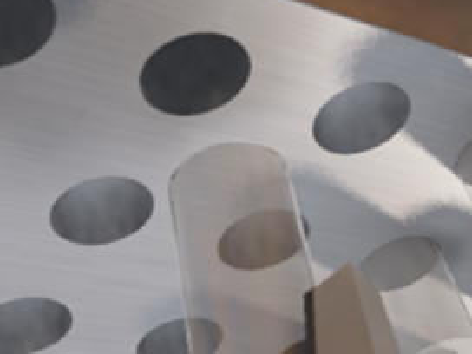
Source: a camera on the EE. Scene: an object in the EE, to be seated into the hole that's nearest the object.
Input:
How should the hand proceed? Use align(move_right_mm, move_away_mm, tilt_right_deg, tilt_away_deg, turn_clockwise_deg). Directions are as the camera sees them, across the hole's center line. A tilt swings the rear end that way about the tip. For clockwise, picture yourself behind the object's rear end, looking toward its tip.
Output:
align(-0.6, -4.0, 4, -2, 0)
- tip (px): [227, 177]
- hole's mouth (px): [195, 75]
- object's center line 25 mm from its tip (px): [254, 318]
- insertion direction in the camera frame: [-0.23, -0.58, 0.78]
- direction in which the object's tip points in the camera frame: [-0.18, -0.62, 0.76]
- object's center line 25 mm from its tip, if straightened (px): [264, 311]
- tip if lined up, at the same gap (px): [219, 162]
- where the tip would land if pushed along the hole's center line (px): [203, 89]
